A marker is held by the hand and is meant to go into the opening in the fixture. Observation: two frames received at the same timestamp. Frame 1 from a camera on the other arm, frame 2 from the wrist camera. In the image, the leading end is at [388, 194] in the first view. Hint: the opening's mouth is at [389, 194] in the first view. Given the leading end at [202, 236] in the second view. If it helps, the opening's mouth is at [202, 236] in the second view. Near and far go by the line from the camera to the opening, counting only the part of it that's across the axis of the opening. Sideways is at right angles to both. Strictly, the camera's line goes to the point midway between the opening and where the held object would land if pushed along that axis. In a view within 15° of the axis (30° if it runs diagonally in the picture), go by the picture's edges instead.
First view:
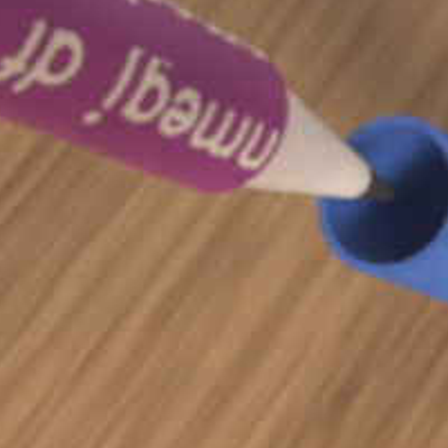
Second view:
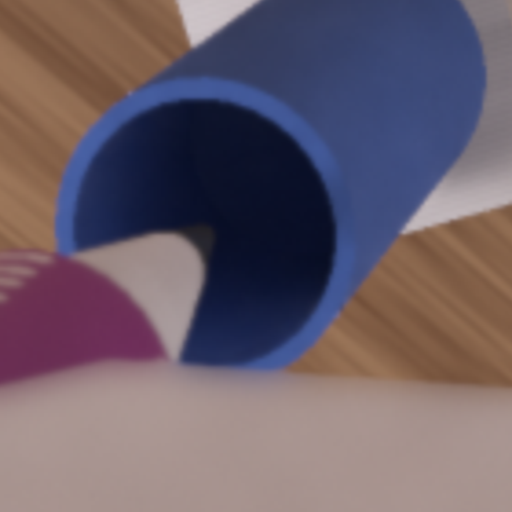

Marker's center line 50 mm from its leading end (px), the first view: [151, 86]
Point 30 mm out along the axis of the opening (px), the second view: [78, 358]
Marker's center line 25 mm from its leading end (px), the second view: [98, 335]
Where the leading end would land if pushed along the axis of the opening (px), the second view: [203, 236]
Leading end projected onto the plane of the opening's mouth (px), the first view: [389, 194]
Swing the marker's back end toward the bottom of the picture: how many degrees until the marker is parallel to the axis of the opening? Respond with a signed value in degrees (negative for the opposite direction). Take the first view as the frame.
-0.3
